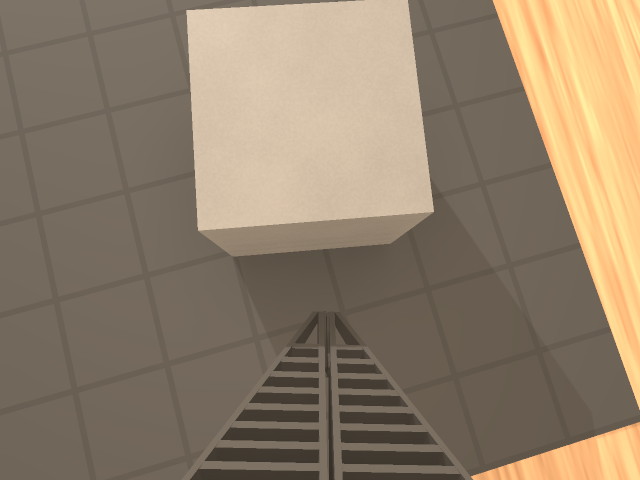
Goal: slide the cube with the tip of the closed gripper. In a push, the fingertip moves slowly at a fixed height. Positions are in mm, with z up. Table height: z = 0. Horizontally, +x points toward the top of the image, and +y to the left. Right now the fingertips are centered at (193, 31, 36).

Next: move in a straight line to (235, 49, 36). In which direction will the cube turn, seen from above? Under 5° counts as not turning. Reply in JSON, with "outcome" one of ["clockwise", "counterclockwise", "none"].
{"outcome": "clockwise"}

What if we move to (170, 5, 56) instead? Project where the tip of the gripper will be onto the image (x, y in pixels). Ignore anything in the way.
(425, 408)

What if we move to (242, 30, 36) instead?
(328, 165)

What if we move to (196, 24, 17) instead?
(341, 308)

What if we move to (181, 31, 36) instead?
(326, 358)
